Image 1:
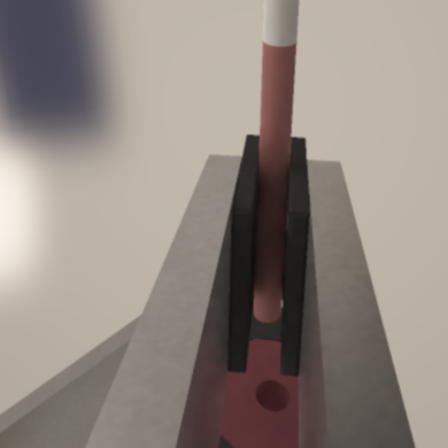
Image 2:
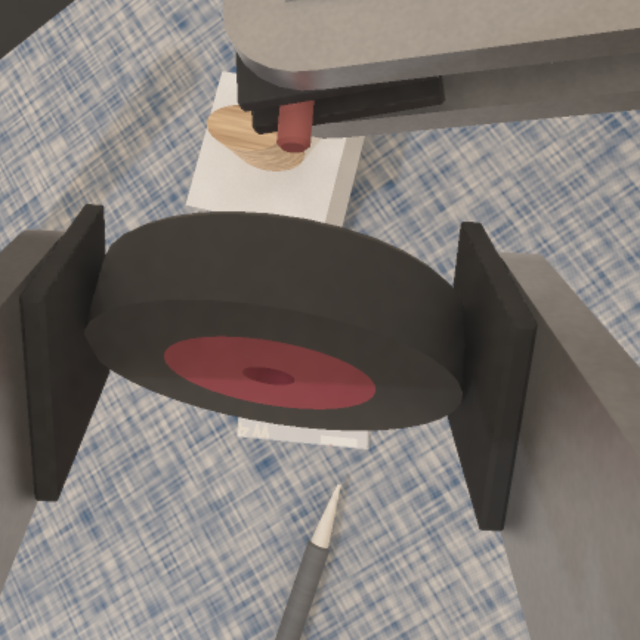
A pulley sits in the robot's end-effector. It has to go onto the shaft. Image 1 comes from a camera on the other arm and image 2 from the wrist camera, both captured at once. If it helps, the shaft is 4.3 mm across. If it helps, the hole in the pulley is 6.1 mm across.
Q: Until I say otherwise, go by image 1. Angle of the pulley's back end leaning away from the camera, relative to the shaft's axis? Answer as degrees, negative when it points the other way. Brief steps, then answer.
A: Leading end at [272, 395]
10 mm back along its center line: [261, 431]
If it were straight, that would be at [270, 434]
The difference has a component of 1.4 px away from the camera
At about 5.06 px/mm, that's 1.4 / 5.06 = 0.3 mm
Its back end leans asin(0.3 / 10) = 2° that way, so its leading end points towards the camera
Answer: 2
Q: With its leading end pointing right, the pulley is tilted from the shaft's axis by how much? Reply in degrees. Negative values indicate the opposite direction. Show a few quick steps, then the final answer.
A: Leading end at [272, 395]
10 mm back along its center line: [261, 431]
If it were straight, that would be at [270, 434]
The difference has a component of 9.0 px left
At about 5.58 px/mm, that's 9.0 / 5.58 = 1.6 mm
Its back end leans asin(1.6 / 10) = 9° that way, so its leading end points right
Answer: 9
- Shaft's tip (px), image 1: [267, 315]
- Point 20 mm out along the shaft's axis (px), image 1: [263, 401]
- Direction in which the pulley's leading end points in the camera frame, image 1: [0.18, -0.86, -0.47]
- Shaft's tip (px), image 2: [293, 147]
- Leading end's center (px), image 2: [281, 296]
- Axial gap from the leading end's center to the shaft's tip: 18.7 mm
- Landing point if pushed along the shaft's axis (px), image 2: [293, 153]
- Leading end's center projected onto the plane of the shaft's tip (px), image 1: [277, 313]
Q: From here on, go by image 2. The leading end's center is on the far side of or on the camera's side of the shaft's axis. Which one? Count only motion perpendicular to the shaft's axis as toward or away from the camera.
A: Far side
